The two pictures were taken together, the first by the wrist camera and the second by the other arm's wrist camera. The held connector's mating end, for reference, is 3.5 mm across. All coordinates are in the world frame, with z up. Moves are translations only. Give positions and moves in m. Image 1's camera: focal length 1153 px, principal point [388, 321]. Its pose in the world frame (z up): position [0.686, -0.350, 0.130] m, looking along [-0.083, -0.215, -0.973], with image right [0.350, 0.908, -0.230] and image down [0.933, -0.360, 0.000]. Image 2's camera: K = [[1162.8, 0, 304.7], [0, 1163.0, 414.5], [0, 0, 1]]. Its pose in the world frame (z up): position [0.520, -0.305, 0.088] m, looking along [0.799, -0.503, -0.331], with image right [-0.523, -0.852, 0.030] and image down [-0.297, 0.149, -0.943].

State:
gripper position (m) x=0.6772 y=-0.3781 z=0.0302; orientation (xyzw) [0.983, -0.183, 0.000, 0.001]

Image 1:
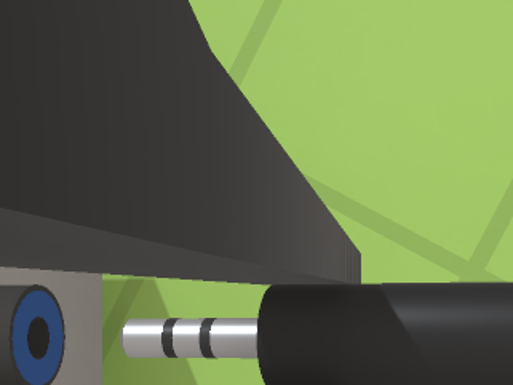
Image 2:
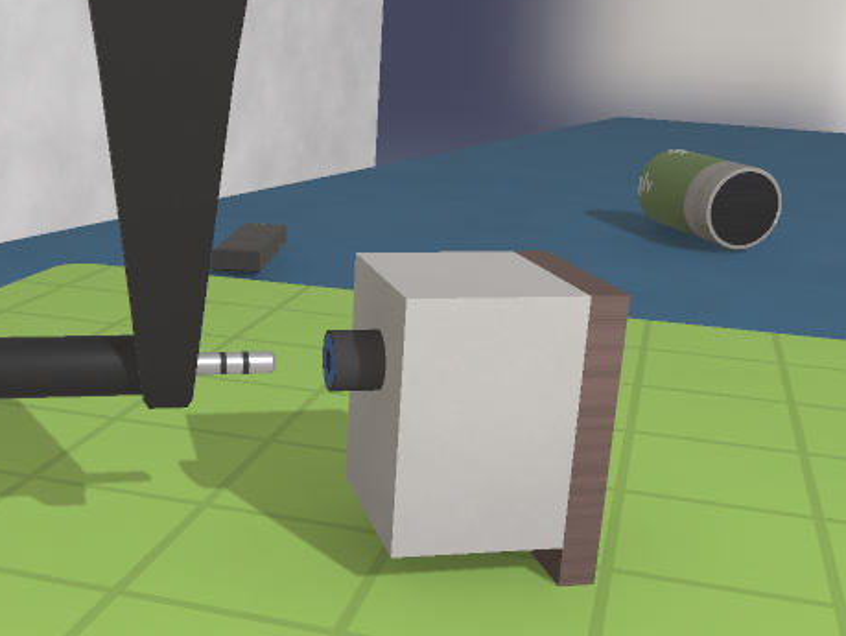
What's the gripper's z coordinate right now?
0.0302 m
